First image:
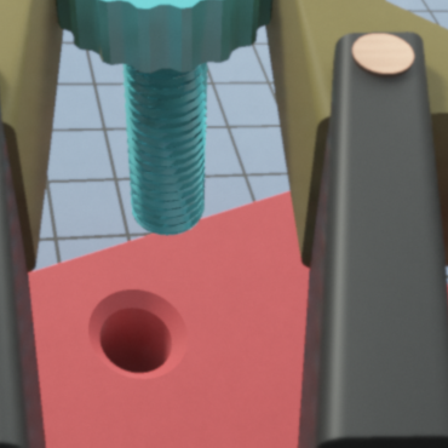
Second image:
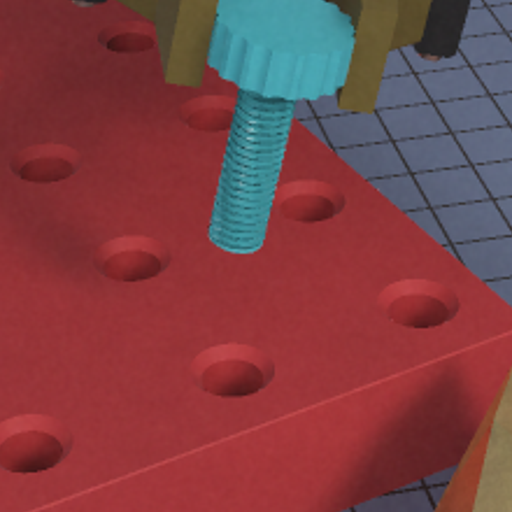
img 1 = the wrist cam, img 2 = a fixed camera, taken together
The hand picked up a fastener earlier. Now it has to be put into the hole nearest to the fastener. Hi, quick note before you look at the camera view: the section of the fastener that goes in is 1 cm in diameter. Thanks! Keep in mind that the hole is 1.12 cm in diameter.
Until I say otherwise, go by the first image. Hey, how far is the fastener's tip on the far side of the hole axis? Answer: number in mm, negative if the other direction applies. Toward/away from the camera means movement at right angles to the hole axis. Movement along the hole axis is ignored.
0.0
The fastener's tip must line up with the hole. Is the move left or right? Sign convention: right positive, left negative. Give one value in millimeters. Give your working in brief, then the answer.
Lower end at (167, 207), hole at (138, 332)
Gap along the axis ≈ 28.3 mm
Pushed straight in, it lands at (132, 329)
Its miss has a component of 6.6 px left
Scale that way ≈ 6.66 px/mm
Offset = 6.6 / 6.66 = 1.0 mm
So: 1.0
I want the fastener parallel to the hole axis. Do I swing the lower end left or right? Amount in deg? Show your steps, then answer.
Lower end at (167, 207)
30 mm back along its center line: (164, 35)
If it were straight, that would be at (217, 37)
The difference has a component of 51.3 px left
At about 8.81 px/mm, that's 51.3 / 8.81 = 5.8 mm
Its rear end leans asin(5.8 / 30) = 11° that way, so its lower end points right
So: Left, 11°
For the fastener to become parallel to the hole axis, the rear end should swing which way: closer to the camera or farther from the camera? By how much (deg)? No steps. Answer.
Farther, 3°
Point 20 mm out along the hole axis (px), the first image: (163, 249)
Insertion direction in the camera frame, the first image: [-0.18, 0.77, 0.61]
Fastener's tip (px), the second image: (235, 238)
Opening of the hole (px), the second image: (232, 369)
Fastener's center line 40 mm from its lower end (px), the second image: (280, 36)
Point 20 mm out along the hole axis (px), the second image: (230, 277)
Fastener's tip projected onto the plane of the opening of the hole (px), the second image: (237, 370)
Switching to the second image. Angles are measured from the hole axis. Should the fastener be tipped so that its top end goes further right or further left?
left
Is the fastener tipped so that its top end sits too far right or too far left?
right
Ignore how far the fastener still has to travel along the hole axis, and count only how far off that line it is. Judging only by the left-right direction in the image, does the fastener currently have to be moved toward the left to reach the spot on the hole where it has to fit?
Yes
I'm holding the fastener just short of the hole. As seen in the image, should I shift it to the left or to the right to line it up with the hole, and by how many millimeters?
To the left, 1.0 mm
